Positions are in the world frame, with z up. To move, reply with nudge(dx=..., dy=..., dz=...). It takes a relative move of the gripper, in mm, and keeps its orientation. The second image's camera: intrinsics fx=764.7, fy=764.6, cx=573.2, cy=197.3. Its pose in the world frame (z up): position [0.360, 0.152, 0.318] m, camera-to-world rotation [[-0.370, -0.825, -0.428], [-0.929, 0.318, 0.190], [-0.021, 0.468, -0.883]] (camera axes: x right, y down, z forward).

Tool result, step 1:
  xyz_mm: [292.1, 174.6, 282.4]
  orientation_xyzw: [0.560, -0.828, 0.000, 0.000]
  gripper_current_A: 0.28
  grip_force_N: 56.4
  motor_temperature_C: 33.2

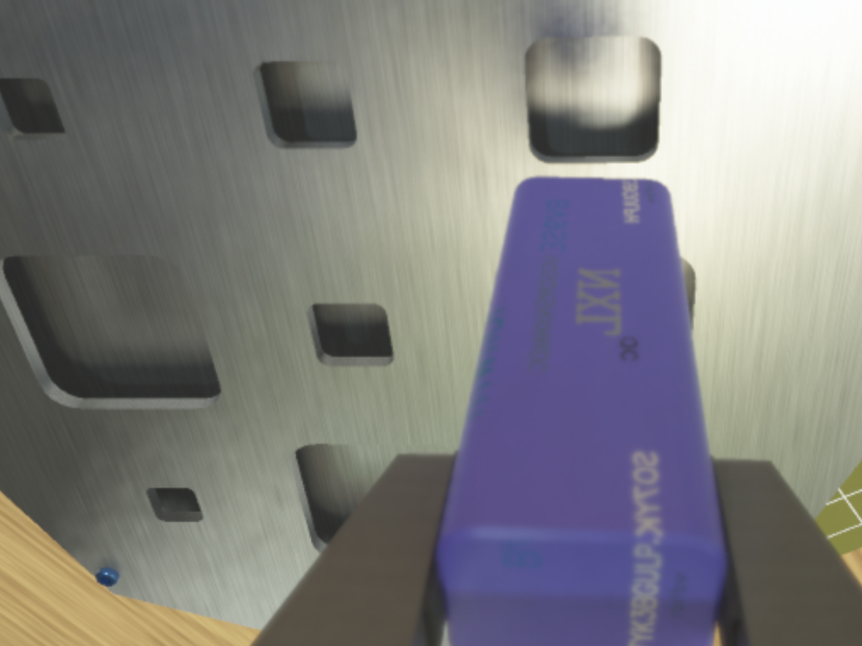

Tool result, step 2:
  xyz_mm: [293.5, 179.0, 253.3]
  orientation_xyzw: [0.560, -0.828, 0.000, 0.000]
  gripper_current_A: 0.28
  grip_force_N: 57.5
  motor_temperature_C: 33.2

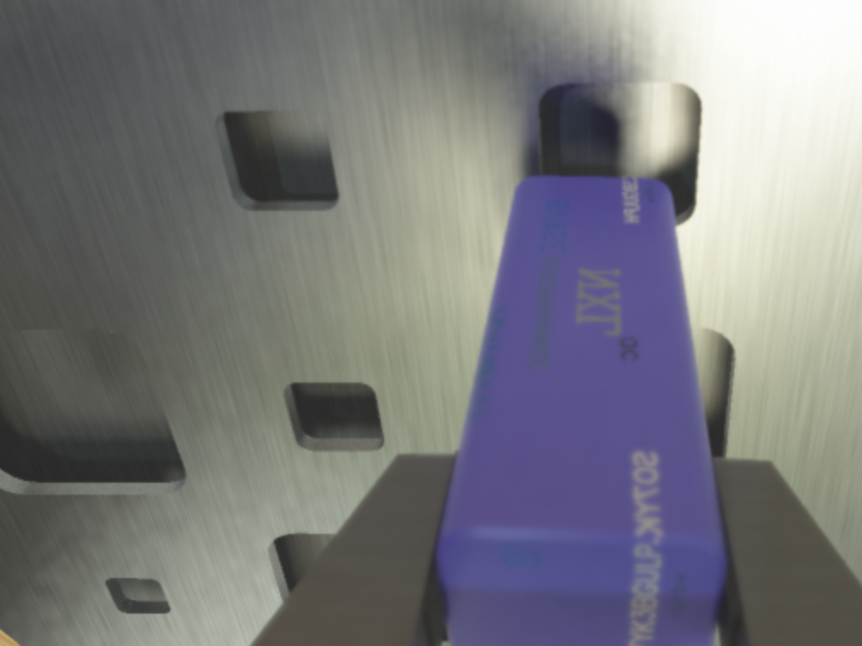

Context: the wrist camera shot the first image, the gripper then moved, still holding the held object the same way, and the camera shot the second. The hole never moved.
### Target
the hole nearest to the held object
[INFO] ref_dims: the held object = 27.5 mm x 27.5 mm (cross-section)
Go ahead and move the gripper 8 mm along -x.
nudge(dx=-8.0, dy=0.0, dz=0.0)

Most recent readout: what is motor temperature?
33.2 C

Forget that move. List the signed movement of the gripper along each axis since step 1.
[1.4, 4.4, -29.1]

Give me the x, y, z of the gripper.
[293.5, 179.0, 253.3]
